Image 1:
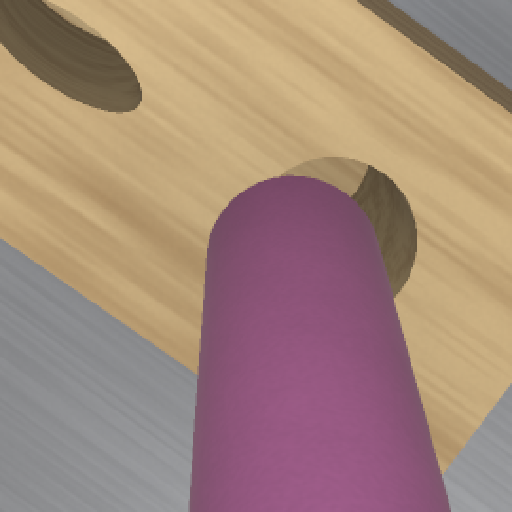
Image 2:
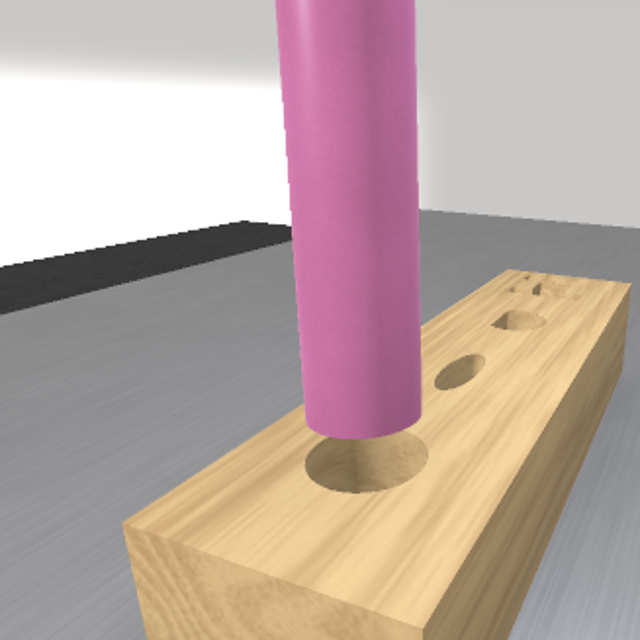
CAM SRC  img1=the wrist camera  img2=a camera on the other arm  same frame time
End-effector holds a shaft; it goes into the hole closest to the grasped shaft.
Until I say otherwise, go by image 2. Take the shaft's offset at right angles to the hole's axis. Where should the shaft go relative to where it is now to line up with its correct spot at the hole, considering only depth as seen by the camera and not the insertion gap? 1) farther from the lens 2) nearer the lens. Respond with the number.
2
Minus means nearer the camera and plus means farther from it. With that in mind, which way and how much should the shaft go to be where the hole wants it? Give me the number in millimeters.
-6.8 mm
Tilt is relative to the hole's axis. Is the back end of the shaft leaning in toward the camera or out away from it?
away
